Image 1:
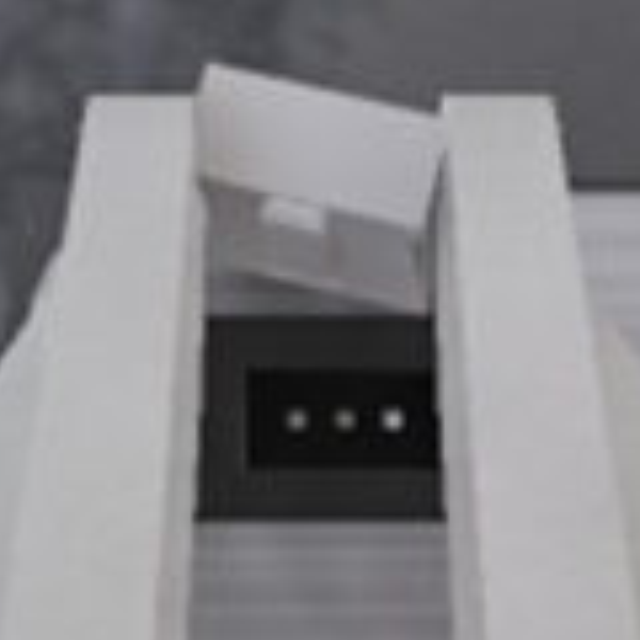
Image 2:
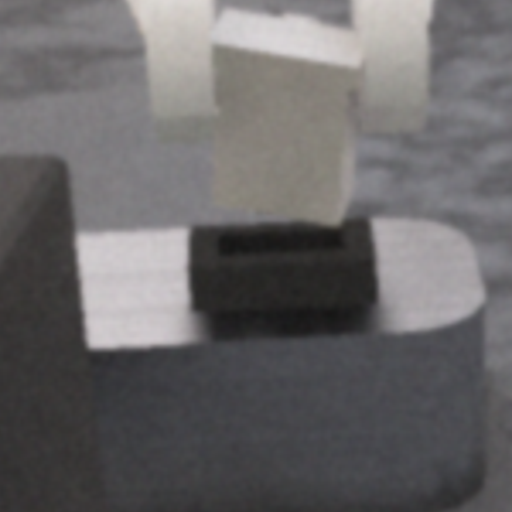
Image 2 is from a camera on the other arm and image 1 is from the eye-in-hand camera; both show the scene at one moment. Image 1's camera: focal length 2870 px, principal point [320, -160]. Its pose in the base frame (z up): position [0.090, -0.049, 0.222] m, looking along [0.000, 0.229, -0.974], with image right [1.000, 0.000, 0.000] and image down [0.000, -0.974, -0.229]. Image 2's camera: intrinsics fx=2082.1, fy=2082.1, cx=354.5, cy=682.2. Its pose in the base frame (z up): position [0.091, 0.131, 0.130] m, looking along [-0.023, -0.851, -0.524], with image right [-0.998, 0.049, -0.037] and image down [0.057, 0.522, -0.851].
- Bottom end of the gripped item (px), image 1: [339, 246]
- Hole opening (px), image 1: [345, 418]
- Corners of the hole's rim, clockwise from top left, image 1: [243, 366], [447, 366], [448, 470], [242, 470]
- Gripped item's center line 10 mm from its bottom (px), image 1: [321, 178]
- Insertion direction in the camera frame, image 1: [0.00, 0.23, 0.97]
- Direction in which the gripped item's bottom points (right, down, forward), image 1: [0.09, 0.45, 0.89]
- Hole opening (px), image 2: [280, 242]
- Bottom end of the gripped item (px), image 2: [283, 202]
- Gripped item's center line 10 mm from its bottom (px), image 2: [288, 91]
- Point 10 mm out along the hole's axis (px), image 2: [274, 128]
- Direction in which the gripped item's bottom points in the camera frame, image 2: [-0.07, 0.71, 0.71]
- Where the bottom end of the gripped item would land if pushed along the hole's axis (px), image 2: [287, 276]
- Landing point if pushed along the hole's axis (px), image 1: [338, 256]
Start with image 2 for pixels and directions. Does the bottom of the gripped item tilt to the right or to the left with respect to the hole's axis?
Left
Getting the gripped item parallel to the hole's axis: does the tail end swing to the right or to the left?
Left
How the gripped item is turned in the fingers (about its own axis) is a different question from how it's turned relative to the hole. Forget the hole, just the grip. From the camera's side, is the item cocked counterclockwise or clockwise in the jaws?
clockwise
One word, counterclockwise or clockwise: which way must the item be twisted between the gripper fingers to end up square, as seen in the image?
counterclockwise
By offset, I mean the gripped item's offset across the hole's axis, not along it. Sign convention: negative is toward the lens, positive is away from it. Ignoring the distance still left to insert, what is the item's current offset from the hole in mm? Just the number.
-8.5
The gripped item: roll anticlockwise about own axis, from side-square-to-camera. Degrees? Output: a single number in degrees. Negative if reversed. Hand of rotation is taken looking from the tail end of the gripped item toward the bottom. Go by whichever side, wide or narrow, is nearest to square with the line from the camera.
-13
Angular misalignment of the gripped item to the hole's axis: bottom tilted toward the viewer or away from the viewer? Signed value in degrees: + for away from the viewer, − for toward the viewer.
14
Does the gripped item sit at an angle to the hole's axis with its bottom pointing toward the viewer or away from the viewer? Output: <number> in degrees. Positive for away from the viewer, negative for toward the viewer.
14
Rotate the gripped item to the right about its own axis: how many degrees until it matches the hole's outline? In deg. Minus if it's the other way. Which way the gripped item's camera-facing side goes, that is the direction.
15
